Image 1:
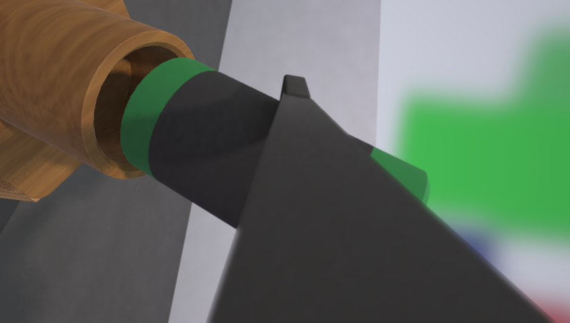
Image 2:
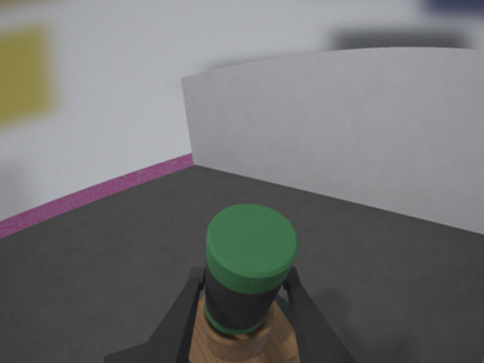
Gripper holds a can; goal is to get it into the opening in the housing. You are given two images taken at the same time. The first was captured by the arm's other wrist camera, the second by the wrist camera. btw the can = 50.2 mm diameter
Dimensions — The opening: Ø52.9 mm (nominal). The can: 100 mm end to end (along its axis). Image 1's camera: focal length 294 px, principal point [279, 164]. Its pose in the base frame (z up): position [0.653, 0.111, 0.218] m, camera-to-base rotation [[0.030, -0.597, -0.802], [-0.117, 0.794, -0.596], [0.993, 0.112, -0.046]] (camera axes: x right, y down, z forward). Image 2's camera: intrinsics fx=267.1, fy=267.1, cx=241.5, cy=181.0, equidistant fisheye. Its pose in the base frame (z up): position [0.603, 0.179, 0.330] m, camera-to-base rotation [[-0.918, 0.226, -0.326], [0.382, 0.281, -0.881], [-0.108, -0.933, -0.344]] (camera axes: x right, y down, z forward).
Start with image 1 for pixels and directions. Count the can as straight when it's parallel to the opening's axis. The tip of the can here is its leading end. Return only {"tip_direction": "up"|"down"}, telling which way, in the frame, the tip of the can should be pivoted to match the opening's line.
{"tip_direction": "down"}
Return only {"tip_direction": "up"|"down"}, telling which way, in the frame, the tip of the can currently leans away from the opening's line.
{"tip_direction": "up"}
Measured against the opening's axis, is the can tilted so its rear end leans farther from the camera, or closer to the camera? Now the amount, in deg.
1 degree farther
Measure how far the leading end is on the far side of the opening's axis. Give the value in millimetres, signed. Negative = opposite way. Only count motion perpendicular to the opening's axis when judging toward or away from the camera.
-1
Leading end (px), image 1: [168, 114]
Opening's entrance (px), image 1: [153, 110]
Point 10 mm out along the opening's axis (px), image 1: [172, 118]
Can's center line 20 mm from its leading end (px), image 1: [206, 135]
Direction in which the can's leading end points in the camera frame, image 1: [-0.86, -0.46, 0.22]
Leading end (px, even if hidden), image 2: [235, 307]
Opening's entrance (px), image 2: [236, 310]
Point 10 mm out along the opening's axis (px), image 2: [237, 306]
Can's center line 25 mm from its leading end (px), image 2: [238, 295]
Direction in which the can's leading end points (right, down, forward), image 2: [-0.12, 0.76, 0.64]
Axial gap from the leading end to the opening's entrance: 8 mm
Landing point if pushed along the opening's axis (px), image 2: [235, 311]
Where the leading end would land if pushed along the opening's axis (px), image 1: [152, 107]
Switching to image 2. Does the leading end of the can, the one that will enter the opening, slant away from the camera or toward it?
away
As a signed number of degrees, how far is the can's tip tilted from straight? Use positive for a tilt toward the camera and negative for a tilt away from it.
-2°
